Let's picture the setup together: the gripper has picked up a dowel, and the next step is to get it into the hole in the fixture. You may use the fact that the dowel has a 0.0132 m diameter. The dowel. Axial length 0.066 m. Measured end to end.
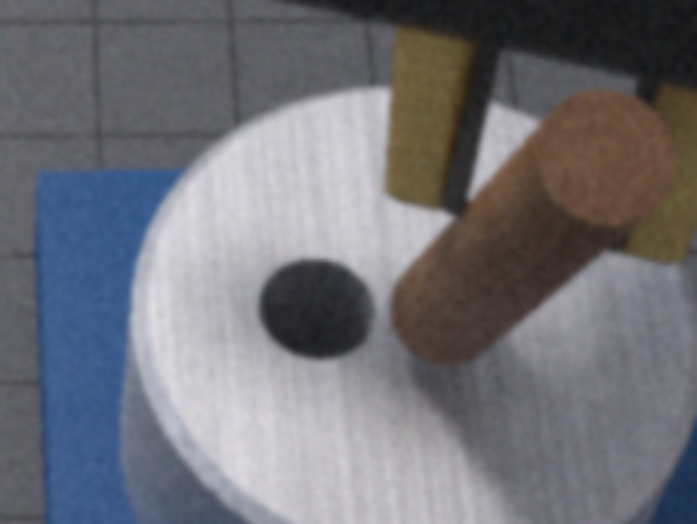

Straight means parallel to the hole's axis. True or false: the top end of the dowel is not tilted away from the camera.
True

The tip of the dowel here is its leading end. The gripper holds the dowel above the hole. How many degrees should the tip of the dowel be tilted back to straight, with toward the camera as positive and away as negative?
+16°

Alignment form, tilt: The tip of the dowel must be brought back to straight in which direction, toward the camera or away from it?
The tip must be brought back 16° toward the camera.

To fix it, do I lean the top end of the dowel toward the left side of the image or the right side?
Left side

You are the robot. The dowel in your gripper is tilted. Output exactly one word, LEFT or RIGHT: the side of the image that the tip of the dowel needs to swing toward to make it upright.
RIGHT

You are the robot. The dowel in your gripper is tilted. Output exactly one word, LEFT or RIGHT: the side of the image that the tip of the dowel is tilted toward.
LEFT

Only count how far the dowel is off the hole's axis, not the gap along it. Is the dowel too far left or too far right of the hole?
right
